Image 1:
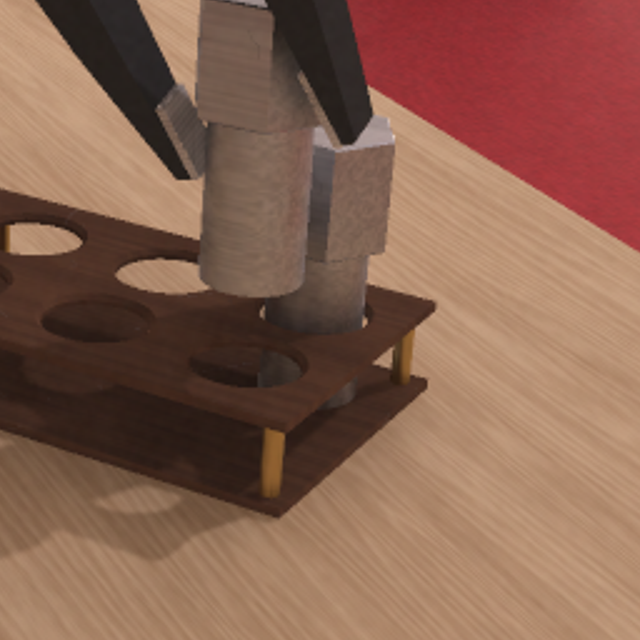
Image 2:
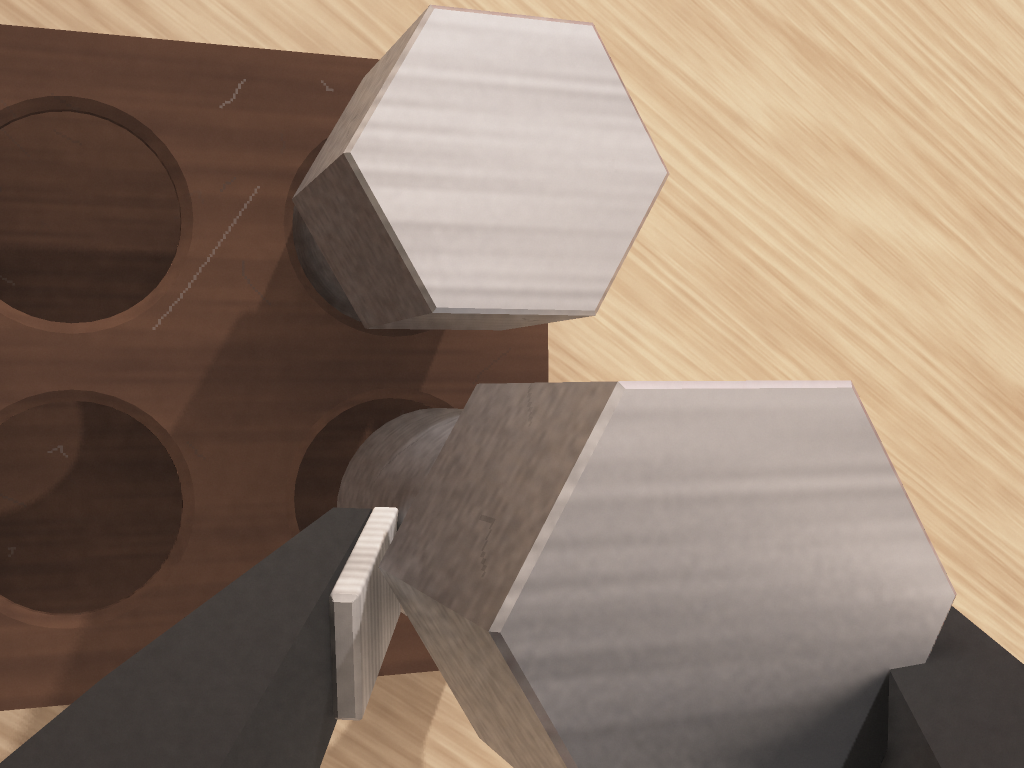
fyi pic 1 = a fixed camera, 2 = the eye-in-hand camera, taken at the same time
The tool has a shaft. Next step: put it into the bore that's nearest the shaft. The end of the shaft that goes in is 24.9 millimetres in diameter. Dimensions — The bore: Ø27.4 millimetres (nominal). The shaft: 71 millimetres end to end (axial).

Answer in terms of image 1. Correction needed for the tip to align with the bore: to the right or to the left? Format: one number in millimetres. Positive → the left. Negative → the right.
-0.3

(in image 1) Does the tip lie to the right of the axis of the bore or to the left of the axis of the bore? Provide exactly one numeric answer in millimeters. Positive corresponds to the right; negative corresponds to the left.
-0.3

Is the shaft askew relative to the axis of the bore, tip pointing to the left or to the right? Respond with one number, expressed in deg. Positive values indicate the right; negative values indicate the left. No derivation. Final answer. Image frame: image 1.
0
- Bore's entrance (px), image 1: (245, 360)
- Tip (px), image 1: (251, 276)
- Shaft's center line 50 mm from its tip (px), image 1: (264, 75)
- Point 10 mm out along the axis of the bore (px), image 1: (248, 322)
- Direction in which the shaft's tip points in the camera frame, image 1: [-0.02, 0.93, 0.37]
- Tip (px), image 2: (437, 510)
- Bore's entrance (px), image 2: (394, 496)
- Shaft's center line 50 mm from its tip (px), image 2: (610, 567)
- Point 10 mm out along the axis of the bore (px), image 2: (413, 502)
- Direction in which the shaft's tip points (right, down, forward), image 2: [-0.34, 0.01, 0.94]
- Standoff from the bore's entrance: 21.9 mm
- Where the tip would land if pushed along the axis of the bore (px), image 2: (392, 496)
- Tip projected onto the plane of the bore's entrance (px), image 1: (244, 360)
